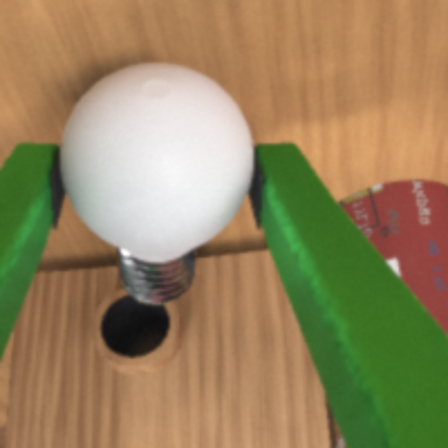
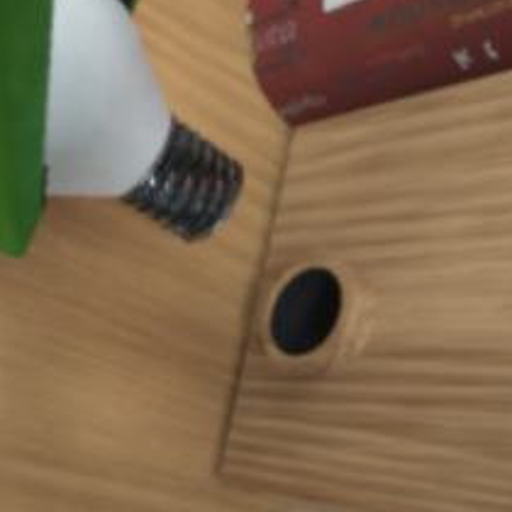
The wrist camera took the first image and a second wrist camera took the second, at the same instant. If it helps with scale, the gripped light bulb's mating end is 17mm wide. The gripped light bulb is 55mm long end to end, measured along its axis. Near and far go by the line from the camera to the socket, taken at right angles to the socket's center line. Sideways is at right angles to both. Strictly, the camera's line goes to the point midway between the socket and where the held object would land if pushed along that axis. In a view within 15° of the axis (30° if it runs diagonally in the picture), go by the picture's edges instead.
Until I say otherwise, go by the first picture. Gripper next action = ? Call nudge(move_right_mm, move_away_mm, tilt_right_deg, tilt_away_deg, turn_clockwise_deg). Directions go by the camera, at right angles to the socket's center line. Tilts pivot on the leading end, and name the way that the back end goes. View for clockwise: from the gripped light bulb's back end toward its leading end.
nudge(-9.9, 4.8, -13, -2, 0)
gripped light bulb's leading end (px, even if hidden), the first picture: (156, 274)
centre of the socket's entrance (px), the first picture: (134, 325)
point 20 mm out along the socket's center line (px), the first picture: (116, 291)
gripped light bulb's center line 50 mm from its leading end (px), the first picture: (156, 112)
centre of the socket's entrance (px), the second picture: (305, 311)
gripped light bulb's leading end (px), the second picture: (213, 204)
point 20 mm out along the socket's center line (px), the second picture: (230, 278)
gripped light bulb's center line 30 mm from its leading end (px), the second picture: (76, 109)
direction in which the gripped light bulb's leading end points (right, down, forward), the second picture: [0.80, 0.43, 0.42]
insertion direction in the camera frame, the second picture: [0.80, 0.24, 0.55]
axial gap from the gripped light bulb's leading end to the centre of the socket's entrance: 27.9 mm
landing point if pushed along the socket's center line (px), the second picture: (318, 256)
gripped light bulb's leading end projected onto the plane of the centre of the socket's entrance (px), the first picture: (178, 322)
